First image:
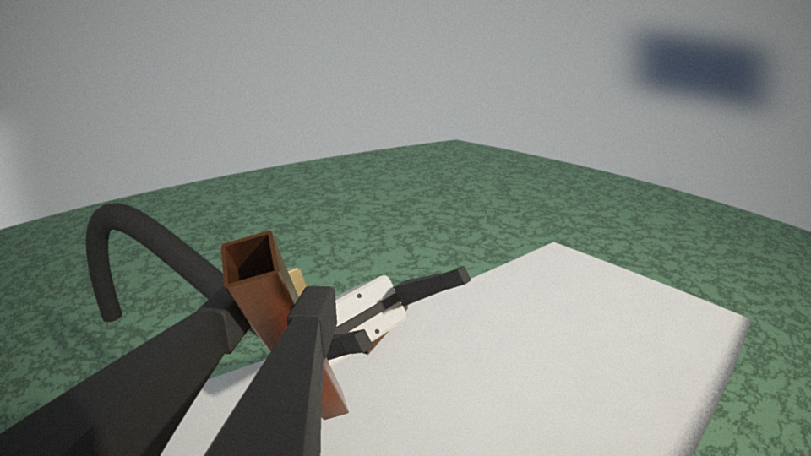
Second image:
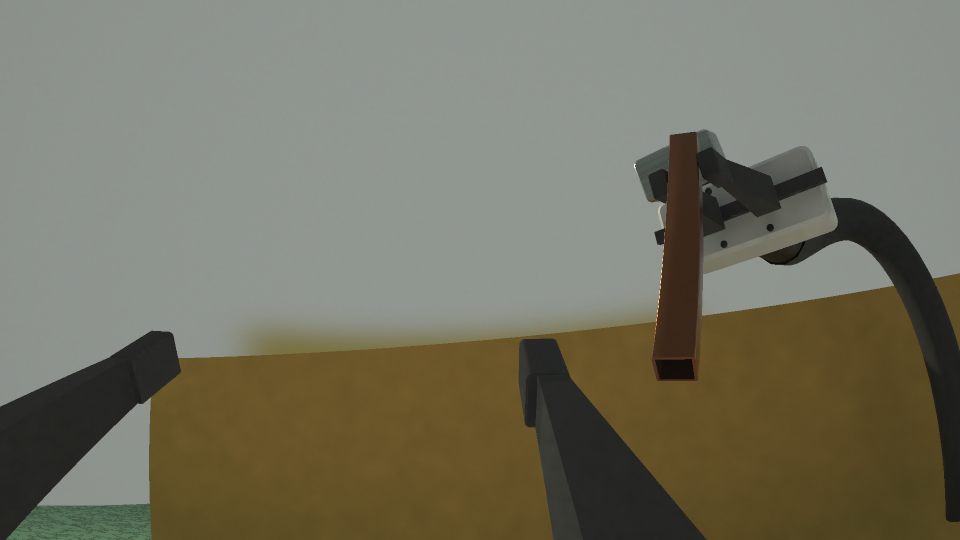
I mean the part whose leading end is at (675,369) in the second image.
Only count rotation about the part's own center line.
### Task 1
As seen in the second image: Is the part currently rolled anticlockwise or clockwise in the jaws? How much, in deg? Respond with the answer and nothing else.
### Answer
Clockwise, 20°

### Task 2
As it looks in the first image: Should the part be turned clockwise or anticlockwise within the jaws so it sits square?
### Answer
Clockwise
